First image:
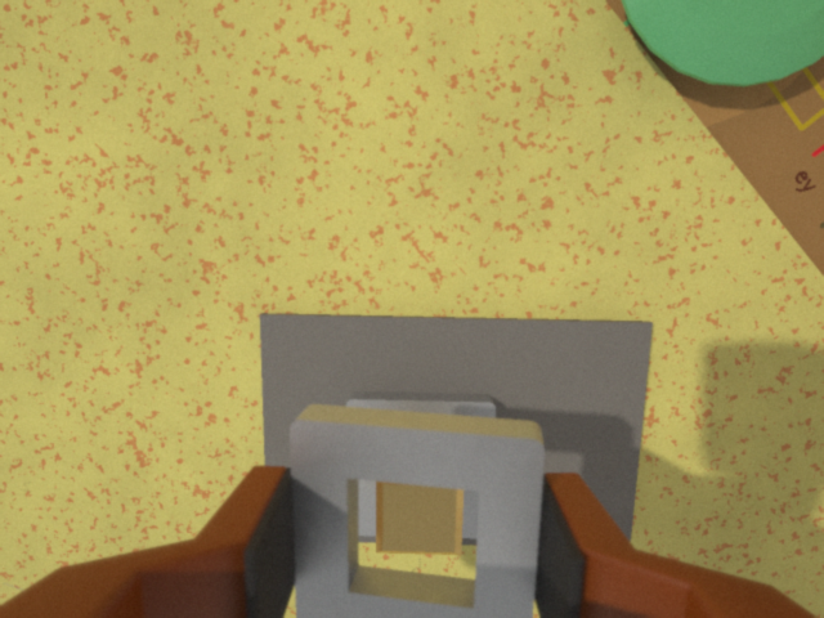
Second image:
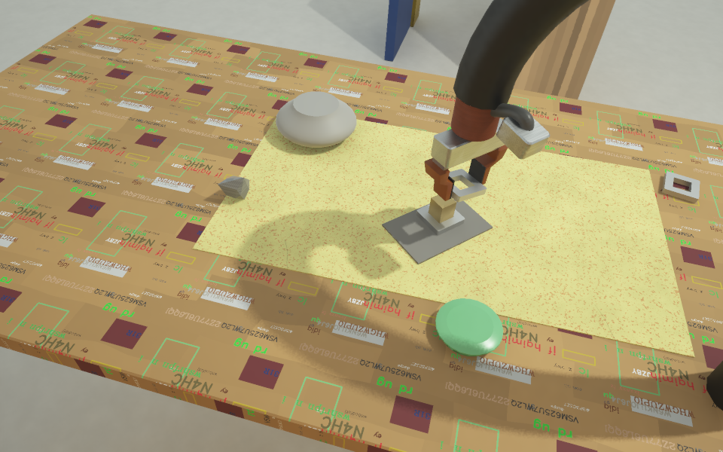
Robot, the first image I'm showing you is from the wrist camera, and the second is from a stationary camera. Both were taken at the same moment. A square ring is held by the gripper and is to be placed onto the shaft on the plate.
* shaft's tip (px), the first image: (419, 518)
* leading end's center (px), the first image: (417, 519)
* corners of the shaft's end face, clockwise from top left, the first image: (383, 484), (457, 486), (454, 552), (382, 550)
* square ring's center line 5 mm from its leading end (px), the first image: (413, 534)
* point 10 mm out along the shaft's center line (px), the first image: (419, 541)
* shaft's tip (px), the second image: (444, 198)
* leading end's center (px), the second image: (459, 187)
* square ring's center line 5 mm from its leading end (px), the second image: (460, 184)
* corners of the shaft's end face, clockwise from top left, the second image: (433, 196), (445, 191), (454, 200), (443, 205)
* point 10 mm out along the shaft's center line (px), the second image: (445, 192)
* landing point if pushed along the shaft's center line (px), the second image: (454, 207)
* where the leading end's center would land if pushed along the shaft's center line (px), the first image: (418, 449)
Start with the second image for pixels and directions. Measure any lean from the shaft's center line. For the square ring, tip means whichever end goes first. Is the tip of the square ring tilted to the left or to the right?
The tip is tilted to the left.
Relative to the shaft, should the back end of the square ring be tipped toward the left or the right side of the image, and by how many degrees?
Toward the left side, 4 degrees
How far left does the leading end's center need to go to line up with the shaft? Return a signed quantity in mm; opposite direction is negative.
15.0
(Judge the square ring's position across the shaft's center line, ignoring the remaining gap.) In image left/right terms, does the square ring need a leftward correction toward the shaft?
Yes
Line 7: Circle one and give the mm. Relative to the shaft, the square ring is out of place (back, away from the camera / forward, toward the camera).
Forward, toward the camera, 12.6 mm
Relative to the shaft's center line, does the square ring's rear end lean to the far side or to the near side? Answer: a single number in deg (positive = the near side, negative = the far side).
-8
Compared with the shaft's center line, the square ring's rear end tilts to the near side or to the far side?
far side
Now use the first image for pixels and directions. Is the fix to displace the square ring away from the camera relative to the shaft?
Yes
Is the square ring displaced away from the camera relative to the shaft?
No
